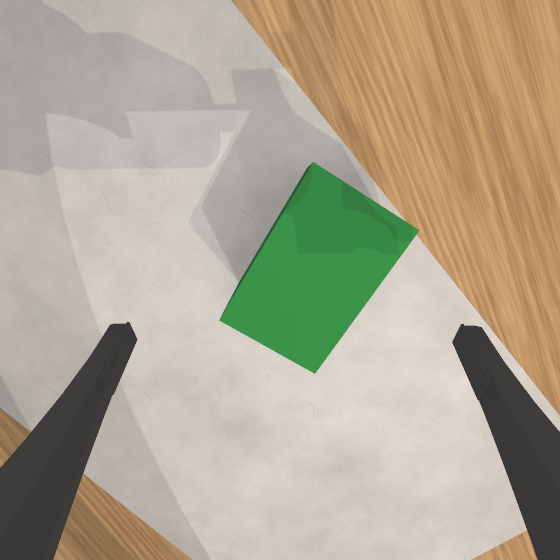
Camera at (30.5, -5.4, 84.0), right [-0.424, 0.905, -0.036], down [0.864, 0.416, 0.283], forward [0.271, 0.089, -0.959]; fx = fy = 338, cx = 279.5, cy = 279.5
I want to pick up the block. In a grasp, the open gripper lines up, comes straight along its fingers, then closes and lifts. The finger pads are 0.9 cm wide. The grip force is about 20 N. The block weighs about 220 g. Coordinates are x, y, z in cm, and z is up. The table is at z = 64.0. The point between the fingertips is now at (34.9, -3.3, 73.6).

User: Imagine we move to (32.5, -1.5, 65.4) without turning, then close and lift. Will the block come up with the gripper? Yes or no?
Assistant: No

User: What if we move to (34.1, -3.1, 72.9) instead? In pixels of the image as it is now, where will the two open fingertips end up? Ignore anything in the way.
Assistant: (156, 305) and (467, 307)

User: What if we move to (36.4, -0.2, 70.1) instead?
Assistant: (222, 351) and (461, 354)

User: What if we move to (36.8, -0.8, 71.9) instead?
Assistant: (195, 377) and (465, 380)

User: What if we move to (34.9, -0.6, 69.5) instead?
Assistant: (228, 316) and (464, 317)

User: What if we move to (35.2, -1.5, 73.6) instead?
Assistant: (181, 357) and (499, 361)

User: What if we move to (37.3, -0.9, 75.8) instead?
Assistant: (152, 459) and (515, 467)

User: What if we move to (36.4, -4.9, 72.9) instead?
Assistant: (89, 339) and (386, 342)

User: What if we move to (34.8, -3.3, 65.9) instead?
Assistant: (196, 270) and (392, 270)
